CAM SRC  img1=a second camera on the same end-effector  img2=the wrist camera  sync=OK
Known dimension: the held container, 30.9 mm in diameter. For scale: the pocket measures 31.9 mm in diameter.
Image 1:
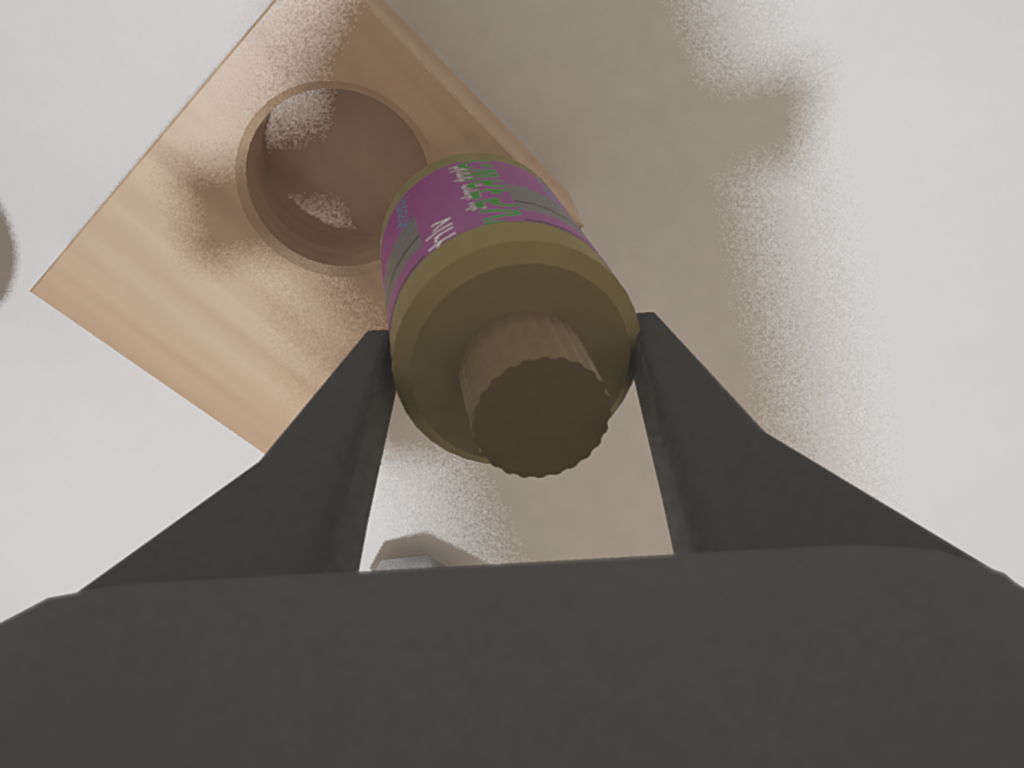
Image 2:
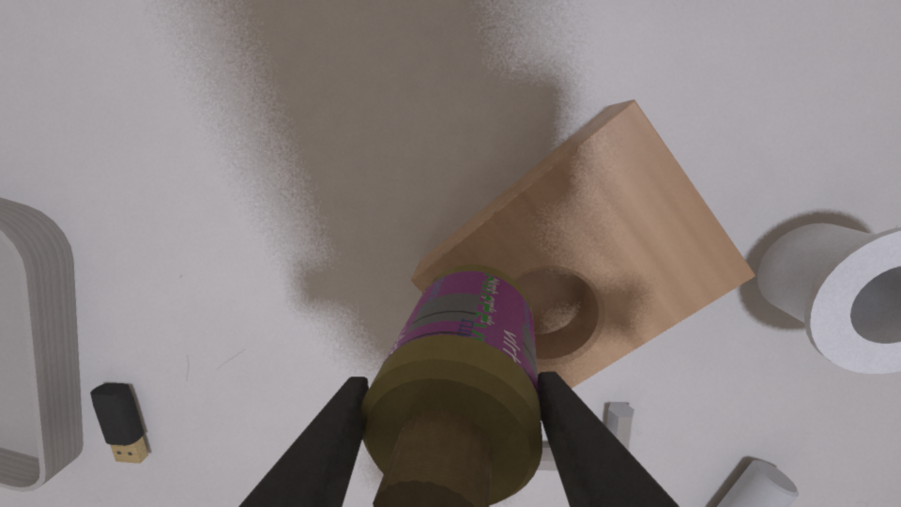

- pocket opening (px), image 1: (338, 184)
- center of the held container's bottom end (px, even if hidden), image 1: (473, 242)
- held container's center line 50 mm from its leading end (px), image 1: (530, 388)
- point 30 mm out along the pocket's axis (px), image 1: (317, 249)
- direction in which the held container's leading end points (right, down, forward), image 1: [-0.17, -0.48, 0.86]
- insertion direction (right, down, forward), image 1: [-0.08, -0.51, 0.86]
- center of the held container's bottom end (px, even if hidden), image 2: (475, 313)
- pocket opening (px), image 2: (547, 318)
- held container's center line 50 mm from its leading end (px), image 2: (438, 476)
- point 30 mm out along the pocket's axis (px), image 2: (570, 379)
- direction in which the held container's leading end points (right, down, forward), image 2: [0.17, -0.32, 0.93]
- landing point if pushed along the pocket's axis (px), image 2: (476, 294)
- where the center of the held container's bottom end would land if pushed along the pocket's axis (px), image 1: (470, 215)
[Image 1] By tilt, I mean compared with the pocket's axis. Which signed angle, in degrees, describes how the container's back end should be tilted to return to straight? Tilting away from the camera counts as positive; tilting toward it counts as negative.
+2°
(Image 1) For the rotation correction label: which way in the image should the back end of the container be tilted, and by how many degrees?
Left, 5°
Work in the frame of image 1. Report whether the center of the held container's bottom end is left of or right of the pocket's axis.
right
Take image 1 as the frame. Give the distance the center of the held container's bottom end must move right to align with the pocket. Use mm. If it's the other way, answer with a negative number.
-23.6
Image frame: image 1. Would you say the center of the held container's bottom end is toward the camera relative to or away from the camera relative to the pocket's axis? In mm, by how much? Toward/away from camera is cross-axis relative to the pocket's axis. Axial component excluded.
away, 2.6 mm
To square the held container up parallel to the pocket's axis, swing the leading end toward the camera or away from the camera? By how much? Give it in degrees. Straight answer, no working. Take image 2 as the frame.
0°
